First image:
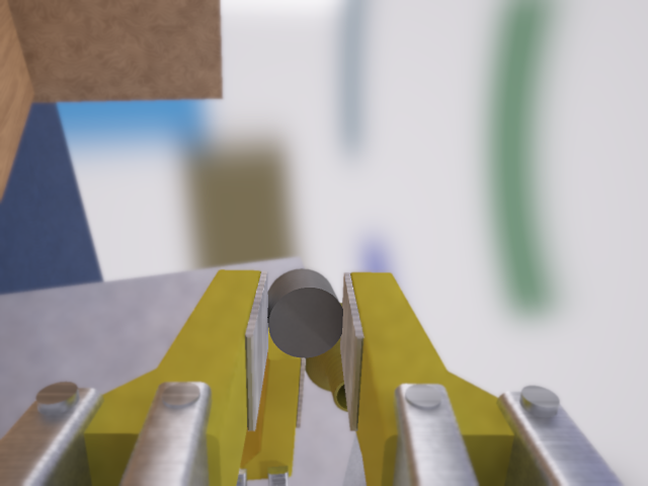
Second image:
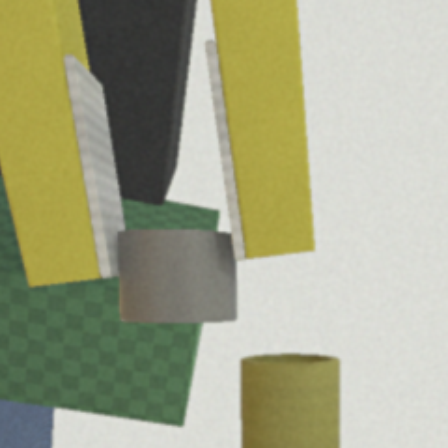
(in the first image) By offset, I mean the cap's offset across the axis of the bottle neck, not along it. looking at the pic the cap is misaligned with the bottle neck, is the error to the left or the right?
to the left

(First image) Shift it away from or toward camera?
Away

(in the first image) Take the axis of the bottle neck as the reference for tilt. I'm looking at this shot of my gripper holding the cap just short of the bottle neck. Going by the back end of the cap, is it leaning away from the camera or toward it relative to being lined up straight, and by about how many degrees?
Toward the camera, 2°
